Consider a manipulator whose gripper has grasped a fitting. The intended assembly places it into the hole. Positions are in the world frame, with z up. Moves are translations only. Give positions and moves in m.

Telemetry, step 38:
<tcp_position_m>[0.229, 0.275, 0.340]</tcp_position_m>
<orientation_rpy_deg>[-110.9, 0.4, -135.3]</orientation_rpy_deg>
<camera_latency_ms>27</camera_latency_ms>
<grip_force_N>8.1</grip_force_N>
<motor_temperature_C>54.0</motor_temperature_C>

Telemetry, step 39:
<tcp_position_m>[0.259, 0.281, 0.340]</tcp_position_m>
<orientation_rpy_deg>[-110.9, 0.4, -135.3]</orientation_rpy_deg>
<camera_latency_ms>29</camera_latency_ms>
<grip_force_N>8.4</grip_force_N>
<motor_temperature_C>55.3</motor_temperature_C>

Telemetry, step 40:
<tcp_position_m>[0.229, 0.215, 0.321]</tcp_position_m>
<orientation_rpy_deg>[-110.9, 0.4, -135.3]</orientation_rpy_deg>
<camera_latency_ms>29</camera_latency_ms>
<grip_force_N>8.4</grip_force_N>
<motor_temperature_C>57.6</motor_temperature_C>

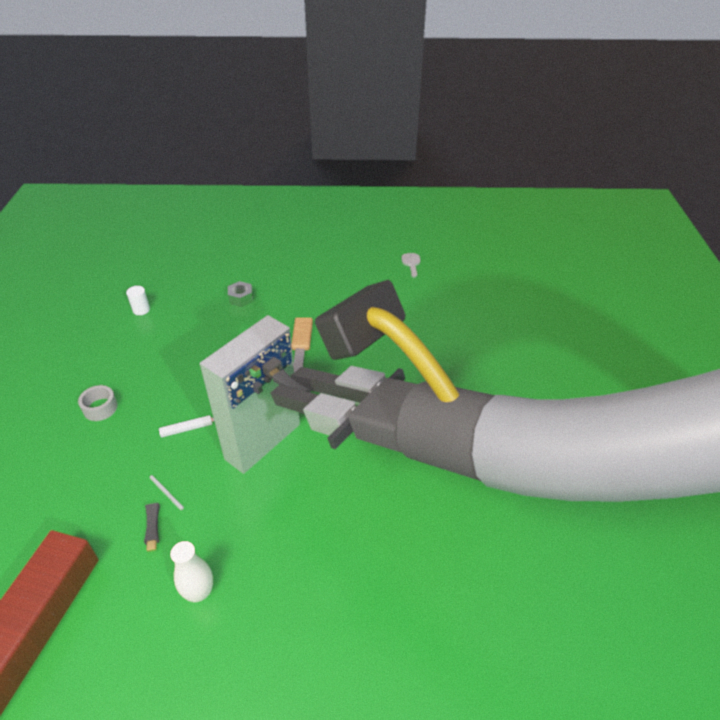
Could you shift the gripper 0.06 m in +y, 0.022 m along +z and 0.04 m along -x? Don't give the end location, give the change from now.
[-0.040, 0.060, 0.022]
